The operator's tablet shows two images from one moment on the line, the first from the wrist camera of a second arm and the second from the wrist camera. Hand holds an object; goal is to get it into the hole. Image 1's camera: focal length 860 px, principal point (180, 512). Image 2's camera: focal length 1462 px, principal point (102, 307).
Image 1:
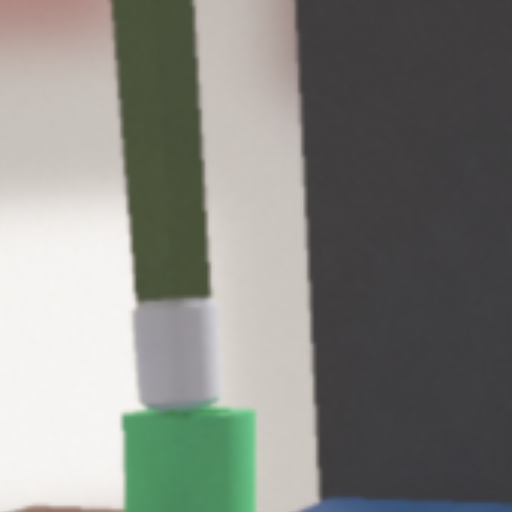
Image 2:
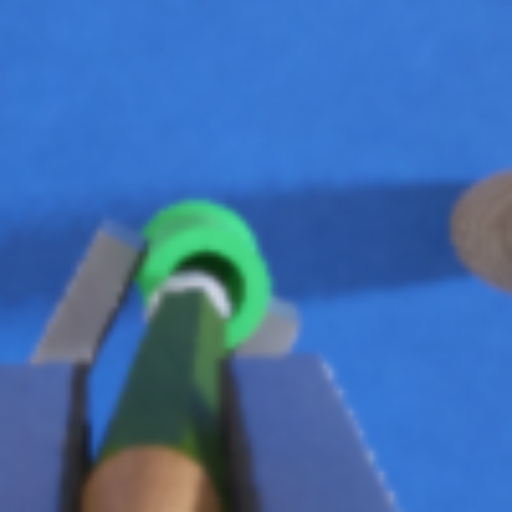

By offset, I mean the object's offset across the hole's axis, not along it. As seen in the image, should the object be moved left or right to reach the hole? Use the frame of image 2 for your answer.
Right
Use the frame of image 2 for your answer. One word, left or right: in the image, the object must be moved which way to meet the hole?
right
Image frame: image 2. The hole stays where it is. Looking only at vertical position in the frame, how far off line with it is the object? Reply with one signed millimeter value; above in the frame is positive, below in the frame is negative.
-2.8 mm
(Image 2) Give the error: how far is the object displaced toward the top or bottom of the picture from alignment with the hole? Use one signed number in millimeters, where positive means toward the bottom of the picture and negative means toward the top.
+2.8 mm
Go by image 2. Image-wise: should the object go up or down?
Up
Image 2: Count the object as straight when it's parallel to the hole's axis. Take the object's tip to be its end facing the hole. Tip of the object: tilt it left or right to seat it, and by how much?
Left by 3°
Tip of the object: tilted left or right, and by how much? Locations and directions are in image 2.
Right by 3°
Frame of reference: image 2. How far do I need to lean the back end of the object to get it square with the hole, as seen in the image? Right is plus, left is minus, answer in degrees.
3°
